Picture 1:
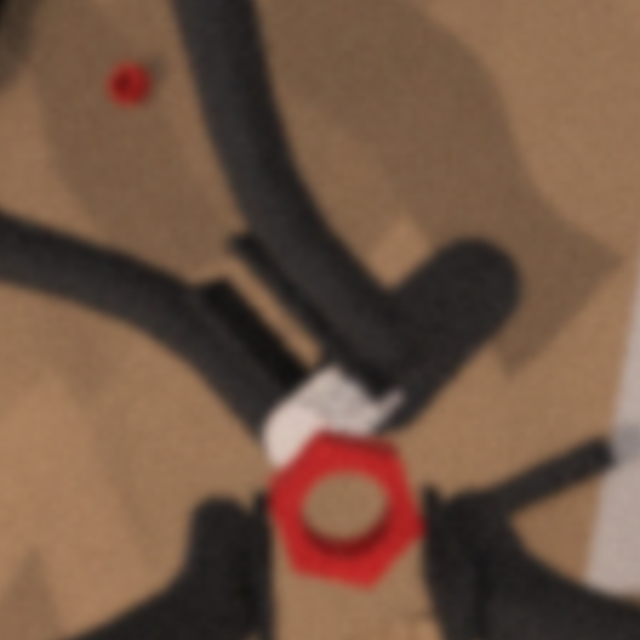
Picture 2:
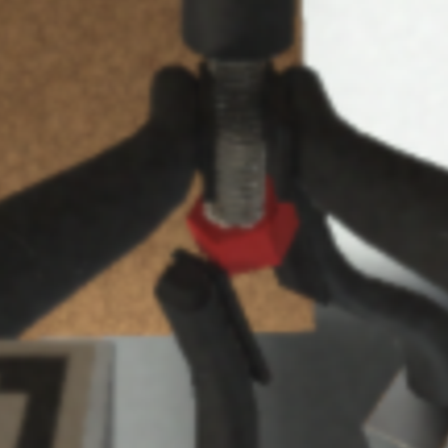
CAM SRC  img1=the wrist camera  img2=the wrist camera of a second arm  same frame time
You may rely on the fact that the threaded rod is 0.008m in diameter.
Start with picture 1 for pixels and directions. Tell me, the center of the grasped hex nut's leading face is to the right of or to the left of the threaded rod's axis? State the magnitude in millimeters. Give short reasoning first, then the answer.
Leading end at (342, 495), threaded rod at (300, 443)
Gap along the axis ≈ 2.5 mm
Pushed straight on, it lands at (350, 487)
Its miss has a component of 50.1 px right
Scale that way ≈ 9.65 px/mm
Offset = 50.1 / 9.65 = 5.2 mm
Answer: 5.2 mm right
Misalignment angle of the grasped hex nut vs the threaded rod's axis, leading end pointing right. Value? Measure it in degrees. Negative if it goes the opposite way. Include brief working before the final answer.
Leading end at (342, 495)
10 mm back along its center line: (348, 526)
If it were straight, that would be at (308, 533)
The difference has a component of 38.6 px right
At about 10.55 px/mm, that's 38.6 / 10.55 = 3.7 mm
Its back end leans asin(3.7 / 10) = 22° that way, so its leading end points left
Answer: -22
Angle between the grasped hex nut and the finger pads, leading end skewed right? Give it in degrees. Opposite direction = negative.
0
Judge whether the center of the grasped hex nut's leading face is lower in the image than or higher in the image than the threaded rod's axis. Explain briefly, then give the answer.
Leading end at (342, 495), threaded rod at (300, 443)
Gap along the axis ≈ 2.5 mm
Pushed straight on, it lands at (350, 487)
Its miss has a component of 37.5 px toward the bottom of the picture
Scale that way ≈ 9.43 px/mm
Offset = 37.5 / 9.43 = 4.0 mm
Answer: lower
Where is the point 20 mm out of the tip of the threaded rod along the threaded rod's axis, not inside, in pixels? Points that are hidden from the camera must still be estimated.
(223, 514)
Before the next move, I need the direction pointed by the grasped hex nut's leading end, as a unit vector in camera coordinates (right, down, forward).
[-0.01, -0.16, 0.99]
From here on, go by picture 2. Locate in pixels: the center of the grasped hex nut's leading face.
(234, 203)
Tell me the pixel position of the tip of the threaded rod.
(234, 212)
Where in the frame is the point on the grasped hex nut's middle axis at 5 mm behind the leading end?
(245, 228)
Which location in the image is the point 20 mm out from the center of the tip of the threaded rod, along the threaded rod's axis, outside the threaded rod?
(232, 341)
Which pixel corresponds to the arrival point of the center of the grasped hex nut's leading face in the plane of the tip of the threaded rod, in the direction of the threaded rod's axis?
(235, 186)
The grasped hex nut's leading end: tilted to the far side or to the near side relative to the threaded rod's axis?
near side
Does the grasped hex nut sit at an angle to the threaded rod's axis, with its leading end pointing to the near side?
yes
